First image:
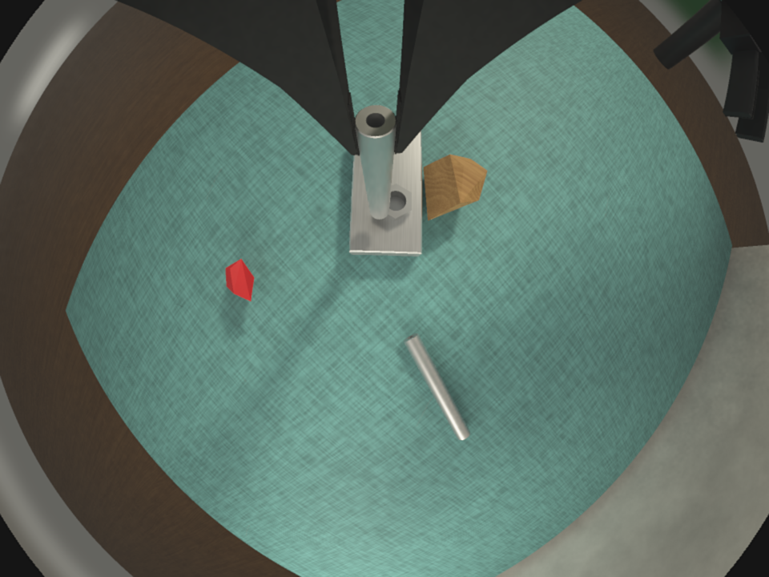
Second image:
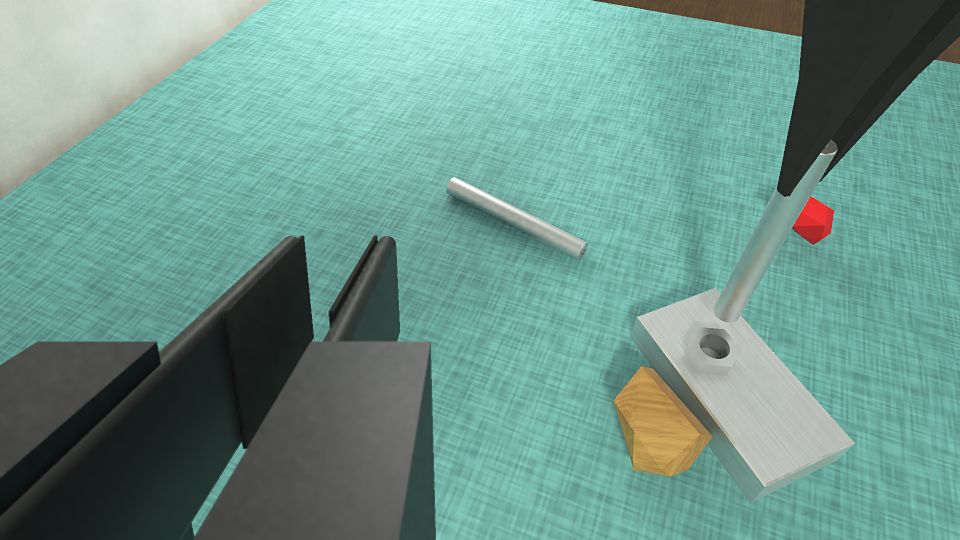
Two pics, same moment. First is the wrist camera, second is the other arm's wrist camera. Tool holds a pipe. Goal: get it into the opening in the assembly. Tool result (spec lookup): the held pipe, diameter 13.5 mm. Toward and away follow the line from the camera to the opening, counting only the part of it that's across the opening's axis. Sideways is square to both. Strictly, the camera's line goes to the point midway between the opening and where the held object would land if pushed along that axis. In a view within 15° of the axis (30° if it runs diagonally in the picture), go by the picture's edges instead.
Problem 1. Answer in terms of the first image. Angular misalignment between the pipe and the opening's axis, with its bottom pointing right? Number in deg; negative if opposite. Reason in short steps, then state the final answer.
Bottom at [379, 210]
50 mm back along its center line: [378, 184]
If it were straight, that would be at [379, 185]
The difference has a component of 1.6 px left
At about 1.94 px/mm, that's 1.6 / 1.94 = 0.8 mm
Its back end leans asin(0.8 / 50) = 1° that way, so its bottom points right
So: 1
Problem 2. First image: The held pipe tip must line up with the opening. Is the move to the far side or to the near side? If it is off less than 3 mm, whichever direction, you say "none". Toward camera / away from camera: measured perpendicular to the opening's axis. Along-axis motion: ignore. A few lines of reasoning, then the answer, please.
The first image: bottom at [379, 210], opening at [395, 200]
The second image: bottom at [726, 312], opening at [714, 346]
Let g be the gap along the axis, d the offset away from the first image's camera, and s the offset to the right in the first image
s ≈ -10.7 mm
In the first image it looks -8.6 mm out along the axis: 0.3 g + 0.95 d + 0.08 s = -8.6
In the second image it looks 18.9 mm out along the axis: 0.64 g - 0.46 d - 0.62 s = 18.9
Solving: g = 10.8 mm, d = -11.6 mm
So: far side
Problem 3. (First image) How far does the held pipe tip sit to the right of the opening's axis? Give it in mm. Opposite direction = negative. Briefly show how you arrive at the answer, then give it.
Bottom at [379, 210], opening at [395, 200]
Gap along the axis ≈ 10.9 mm
Pushed straight in, it lands at [379, 213]
Its miss has a component of 14.7 px left
Scale that way ≈ 1.37 px/mm
Offset = 14.7 / 1.37 = 10.7 mm
So: -10.7
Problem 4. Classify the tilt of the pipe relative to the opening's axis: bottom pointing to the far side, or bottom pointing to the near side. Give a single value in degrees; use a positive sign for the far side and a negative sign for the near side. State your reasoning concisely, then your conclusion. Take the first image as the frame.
If it were straight, the pipe would be seen about 15° from end-on
It's seen about 16° from end-on
Its back end leans 16 - 15 = 1° to the far side, so its bottom points to the near side
So: -1
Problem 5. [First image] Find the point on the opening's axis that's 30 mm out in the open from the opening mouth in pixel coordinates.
[398, 187]
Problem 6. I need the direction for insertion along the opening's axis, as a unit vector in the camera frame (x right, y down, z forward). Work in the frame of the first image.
[-0.02, -0.02, 1.00]
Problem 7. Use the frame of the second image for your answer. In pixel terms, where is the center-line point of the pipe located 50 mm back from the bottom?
[762, 247]
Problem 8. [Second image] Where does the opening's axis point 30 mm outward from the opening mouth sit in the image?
[733, 311]
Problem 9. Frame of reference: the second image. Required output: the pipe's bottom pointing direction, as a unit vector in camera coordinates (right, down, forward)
[-0.02, 0.65, 0.76]
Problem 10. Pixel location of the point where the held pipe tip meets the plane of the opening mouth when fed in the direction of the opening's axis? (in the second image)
[720, 324]
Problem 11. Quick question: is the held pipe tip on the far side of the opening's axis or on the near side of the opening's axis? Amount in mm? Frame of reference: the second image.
far side, 15.5 mm
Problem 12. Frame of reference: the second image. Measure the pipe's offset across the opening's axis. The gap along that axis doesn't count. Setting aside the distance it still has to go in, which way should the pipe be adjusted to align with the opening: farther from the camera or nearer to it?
Nearer
